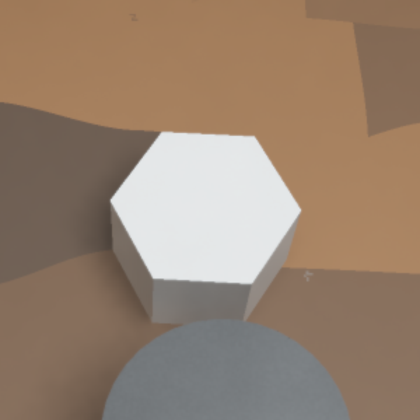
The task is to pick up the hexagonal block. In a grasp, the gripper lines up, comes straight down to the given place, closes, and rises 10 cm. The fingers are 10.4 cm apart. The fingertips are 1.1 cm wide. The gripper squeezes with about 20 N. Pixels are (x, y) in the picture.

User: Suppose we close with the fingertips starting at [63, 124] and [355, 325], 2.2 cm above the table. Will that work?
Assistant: Yes.
